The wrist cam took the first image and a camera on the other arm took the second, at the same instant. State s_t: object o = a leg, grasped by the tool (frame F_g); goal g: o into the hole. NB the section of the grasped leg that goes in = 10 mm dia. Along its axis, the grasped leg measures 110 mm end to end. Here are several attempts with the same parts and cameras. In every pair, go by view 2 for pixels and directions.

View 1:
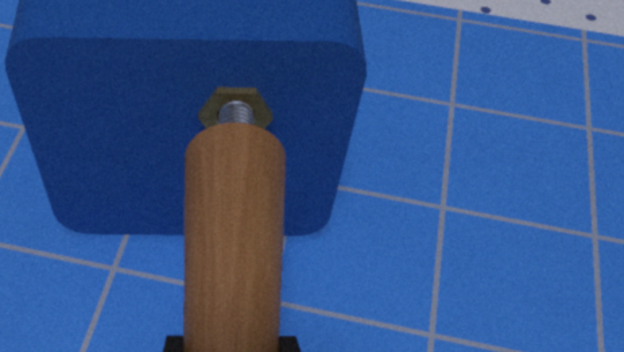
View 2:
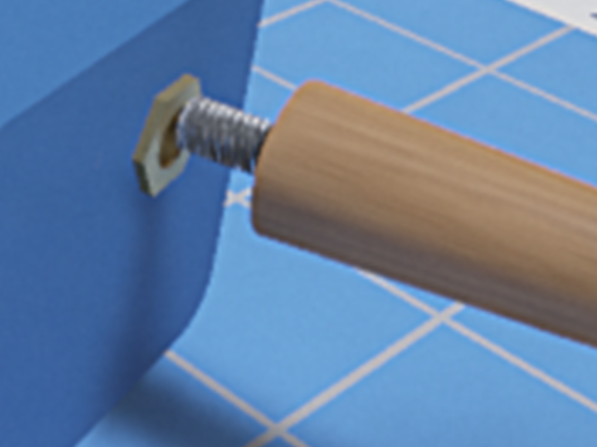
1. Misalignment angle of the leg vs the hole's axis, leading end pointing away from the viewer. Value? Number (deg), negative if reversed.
2
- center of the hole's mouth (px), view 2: [175, 137]
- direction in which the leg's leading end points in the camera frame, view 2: [-0.80, -0.32, 0.51]
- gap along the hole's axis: 2.0 mm

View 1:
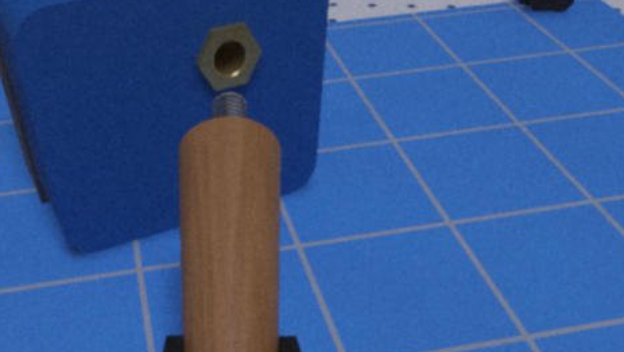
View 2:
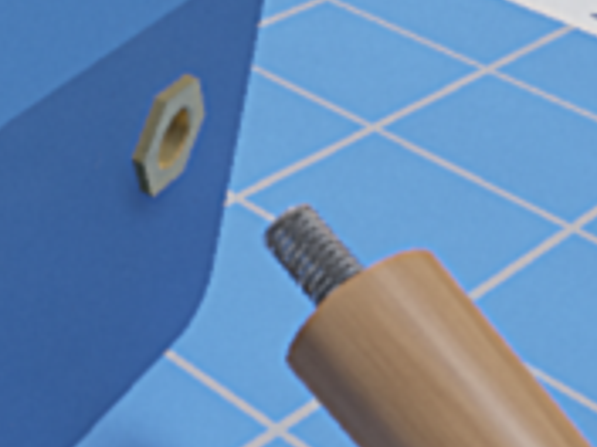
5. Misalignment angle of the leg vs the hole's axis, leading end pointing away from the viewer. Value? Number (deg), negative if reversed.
13
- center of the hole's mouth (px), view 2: [175, 137]
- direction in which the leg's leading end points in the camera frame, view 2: [-0.47, -0.67, 0.57]
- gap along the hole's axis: 26.3 mm
